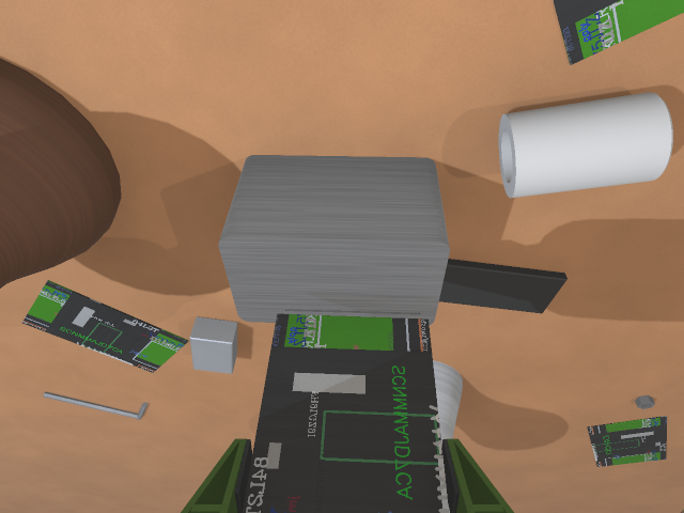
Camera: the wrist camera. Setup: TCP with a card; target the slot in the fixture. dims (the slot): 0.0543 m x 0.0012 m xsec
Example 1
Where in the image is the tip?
[352, 316]
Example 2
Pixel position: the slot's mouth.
[352, 311]
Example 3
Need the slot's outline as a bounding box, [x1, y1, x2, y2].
[287, 309, 418, 314]
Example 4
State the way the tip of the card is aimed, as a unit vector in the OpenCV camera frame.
[0.04, -0.71, 0.70]
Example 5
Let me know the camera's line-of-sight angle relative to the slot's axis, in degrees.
53 degrees
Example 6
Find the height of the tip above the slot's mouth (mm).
13.5 mm
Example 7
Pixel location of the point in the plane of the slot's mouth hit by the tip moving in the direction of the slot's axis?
[353, 287]
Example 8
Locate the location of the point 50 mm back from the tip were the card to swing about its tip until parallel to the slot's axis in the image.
[347, 460]
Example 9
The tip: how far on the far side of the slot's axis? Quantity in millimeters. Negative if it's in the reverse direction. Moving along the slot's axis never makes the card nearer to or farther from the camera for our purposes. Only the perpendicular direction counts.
-15.1
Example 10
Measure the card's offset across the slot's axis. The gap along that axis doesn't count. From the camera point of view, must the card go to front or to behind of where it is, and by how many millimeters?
To behind, 15.1 mm
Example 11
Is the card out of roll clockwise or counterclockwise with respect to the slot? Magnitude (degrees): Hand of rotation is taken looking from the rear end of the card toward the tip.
Clockwise, 1 degree
